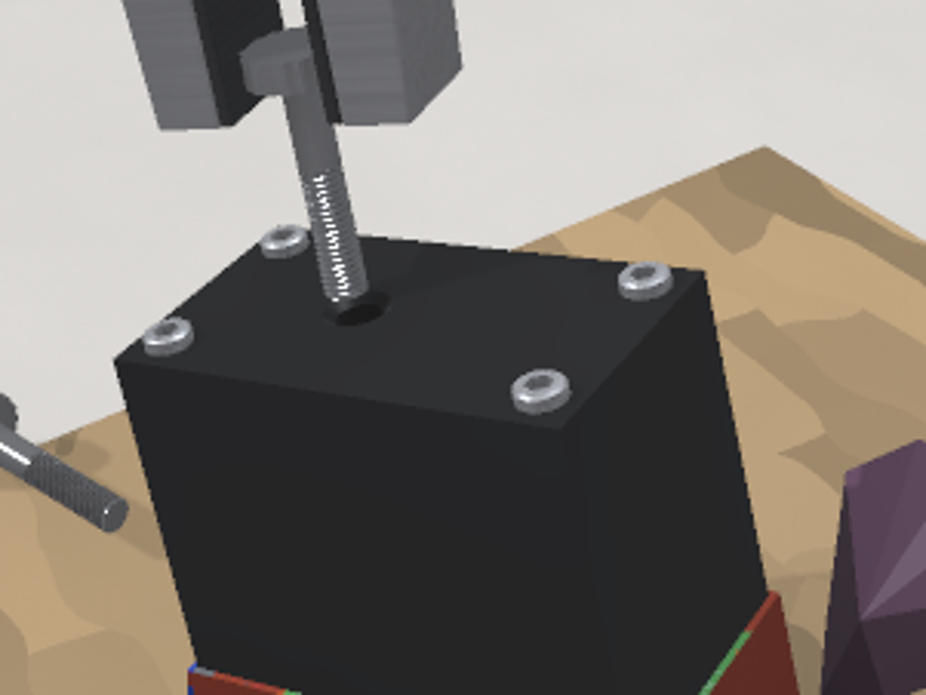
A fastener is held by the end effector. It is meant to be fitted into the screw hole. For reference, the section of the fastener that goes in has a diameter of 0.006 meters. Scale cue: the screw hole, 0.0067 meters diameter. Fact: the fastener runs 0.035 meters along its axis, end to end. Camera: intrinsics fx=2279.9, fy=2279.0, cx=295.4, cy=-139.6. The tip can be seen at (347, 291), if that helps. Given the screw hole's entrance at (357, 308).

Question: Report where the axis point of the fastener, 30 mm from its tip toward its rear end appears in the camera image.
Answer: (301, 80)

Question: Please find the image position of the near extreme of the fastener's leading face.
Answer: (349, 300)

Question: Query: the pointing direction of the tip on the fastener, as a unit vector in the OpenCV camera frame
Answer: [0.20, 0.95, 0.23]

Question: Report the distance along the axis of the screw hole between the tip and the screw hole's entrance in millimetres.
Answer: 1.3 mm

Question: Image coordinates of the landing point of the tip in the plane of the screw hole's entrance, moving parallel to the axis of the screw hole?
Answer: (349, 300)

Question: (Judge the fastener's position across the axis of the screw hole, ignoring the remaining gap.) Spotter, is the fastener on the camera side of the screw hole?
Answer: No

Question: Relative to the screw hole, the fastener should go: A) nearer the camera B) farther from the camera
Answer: A

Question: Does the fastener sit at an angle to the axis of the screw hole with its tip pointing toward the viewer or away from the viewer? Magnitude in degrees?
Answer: Toward, 2°

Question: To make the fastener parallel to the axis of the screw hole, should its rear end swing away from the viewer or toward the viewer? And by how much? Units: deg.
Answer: Toward, 2°

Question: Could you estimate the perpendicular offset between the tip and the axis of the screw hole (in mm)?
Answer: 3.0 mm

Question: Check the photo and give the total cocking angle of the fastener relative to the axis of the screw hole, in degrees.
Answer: 2°
